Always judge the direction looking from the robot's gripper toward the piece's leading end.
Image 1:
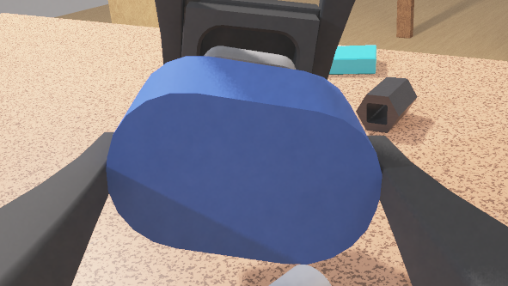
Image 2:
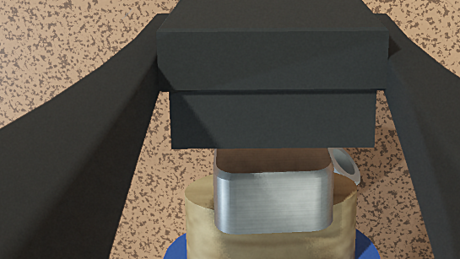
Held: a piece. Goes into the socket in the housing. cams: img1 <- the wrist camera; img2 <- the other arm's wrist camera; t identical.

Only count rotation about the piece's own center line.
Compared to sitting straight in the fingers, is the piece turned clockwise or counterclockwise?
Clockwise

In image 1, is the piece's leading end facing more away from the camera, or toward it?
Away
